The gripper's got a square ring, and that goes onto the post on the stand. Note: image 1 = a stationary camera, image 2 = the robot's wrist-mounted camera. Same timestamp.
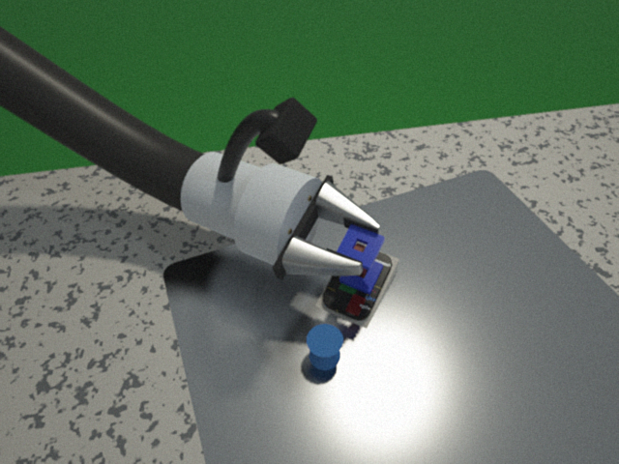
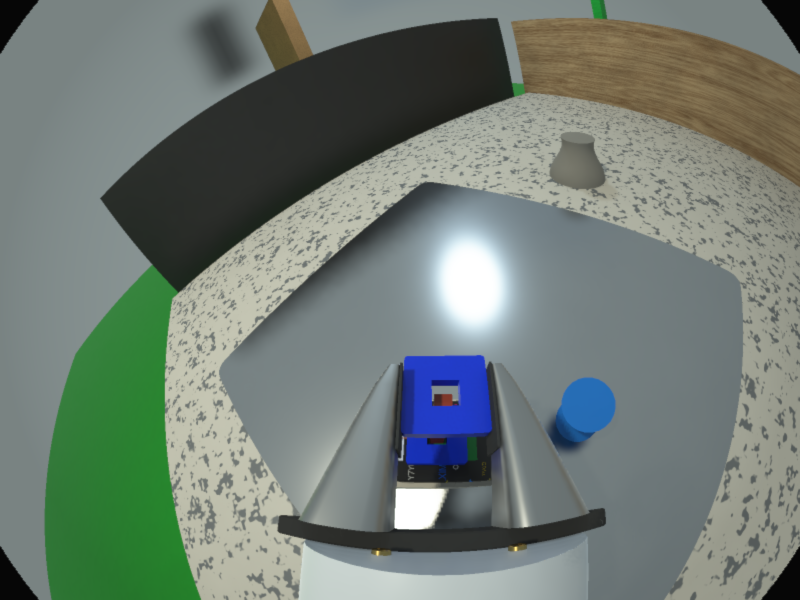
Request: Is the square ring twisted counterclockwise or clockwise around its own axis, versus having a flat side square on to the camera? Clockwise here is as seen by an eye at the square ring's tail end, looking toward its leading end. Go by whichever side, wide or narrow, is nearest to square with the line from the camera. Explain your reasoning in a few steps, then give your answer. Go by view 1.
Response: Across its leading end, its midline runs from (343, 242) to (377, 255)
Square to the camera, that would run from (341, 249) to (379, 246)
So it's rolled about 29° clockwise
Final answer: clockwise

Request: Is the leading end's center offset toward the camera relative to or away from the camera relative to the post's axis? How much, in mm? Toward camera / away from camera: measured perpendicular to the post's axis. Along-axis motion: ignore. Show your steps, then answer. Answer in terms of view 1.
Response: View 1: leading end at (360, 248), post at (359, 247)
View 2: leading end at (444, 398), post at (443, 402)
Let g be the gap along the axis, d the offset away from view 1's camera, and s the offset to the right in view 1
s ≈ 1.0 mm
In view 1 it looks -1.0 mm out along the axis: 0.47 g + 0.88 d = -1.0
In view 2 it looks 1.5 mm out along the axis: 0.37 g - 0.59 d + 0.72 s = 1.5
Solving: g = 0.2 mm, d = -1.2 mm
Final answer: 1.2 mm toward
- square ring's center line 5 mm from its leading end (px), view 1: (360, 245)
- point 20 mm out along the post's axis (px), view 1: (357, 235)
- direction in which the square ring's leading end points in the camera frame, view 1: [0.12, 0.50, 0.86]
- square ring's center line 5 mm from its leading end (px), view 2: (445, 392)
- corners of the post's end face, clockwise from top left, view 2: (434, 393), (452, 393), (452, 410), (434, 410)
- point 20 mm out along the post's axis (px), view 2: (447, 378)
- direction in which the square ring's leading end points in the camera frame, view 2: [0.06, 0.66, 0.75]
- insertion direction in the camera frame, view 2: [0.06, 0.66, 0.75]
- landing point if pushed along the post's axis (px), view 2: (444, 398)
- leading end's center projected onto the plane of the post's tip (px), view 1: (360, 248)

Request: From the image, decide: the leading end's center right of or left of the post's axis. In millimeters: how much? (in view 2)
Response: 0.3 mm right
